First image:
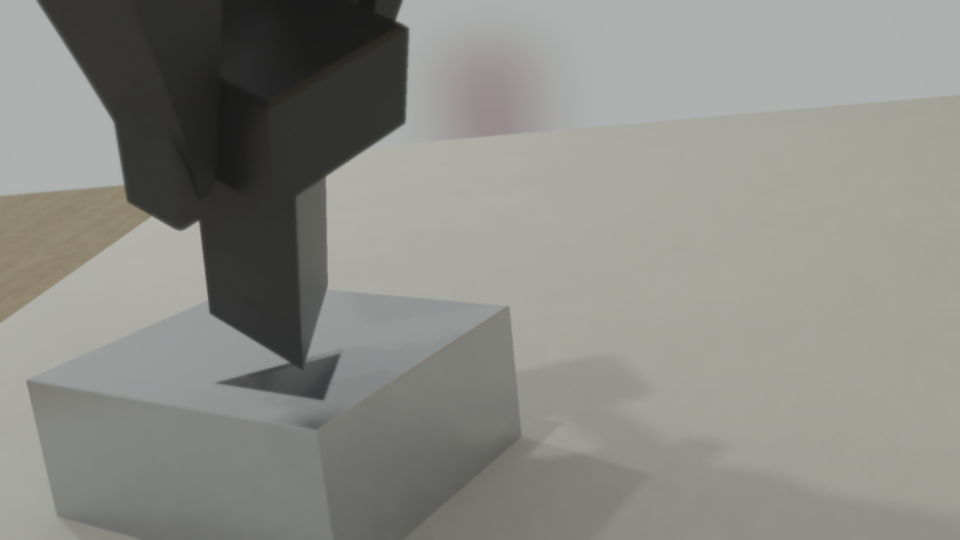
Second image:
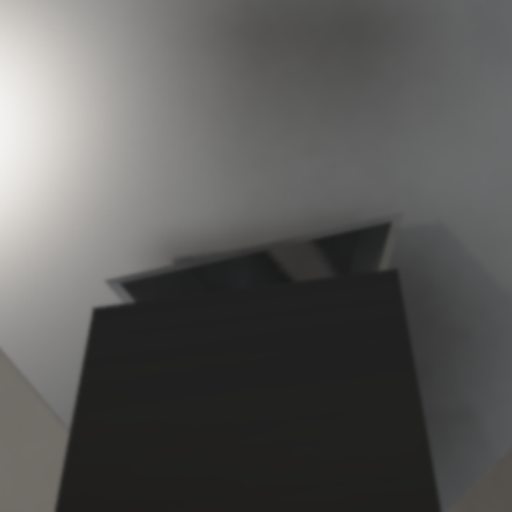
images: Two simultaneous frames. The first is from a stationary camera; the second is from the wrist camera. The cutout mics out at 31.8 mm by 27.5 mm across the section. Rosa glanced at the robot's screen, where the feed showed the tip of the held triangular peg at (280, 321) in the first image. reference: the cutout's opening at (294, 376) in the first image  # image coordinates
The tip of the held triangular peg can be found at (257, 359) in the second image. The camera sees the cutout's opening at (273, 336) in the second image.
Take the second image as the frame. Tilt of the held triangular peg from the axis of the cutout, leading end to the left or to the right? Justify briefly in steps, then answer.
Leading end at (257, 359)
10 mm back along its center line: (258, 436)
If it were straight, that would be at (253, 389)
The difference has a component of 4.3 px to the right
At about 10.87 px/mm, that's 4.3 / 10.87 = 0.4 mm
Its back end leans asin(0.4 / 10) = 2° that way, so its leading end points to the left
=> Left

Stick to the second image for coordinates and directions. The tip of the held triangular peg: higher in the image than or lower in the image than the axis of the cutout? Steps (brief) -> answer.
Leading end at (257, 359), cutout at (273, 336)
Gap along the axis ≈ 14.0 mm
Pushed straight in, it lands at (262, 324)
Its miss has a component of 11.9 px toward the top of the picture
Scale that way ≈ 9.31 px/mm
Offset = 11.9 / 9.31 = 1.3 mm
=> Higher

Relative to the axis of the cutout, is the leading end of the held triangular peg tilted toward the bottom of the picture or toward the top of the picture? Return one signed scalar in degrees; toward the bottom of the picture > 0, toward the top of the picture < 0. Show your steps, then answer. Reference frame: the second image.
Leading end at (257, 359)
10 mm back along its center line: (258, 436)
If it were straight, that would be at (253, 389)
The difference has a component of 50.4 px toward the bottom of the picture
At about 11.41 px/mm, that's 50.4 / 11.41 = 4.4 mm
Its back end leans asin(4.4 / 10) = 26° that way, so its leading end points toward the top of the picture
=> -26

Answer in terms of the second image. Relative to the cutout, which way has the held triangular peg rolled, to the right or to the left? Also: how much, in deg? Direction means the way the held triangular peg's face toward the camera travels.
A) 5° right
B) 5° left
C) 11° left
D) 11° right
A
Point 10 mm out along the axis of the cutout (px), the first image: (288, 338)
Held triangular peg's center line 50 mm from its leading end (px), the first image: (270, 151)
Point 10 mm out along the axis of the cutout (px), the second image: (271, 361)
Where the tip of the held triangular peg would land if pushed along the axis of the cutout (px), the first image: (288, 375)
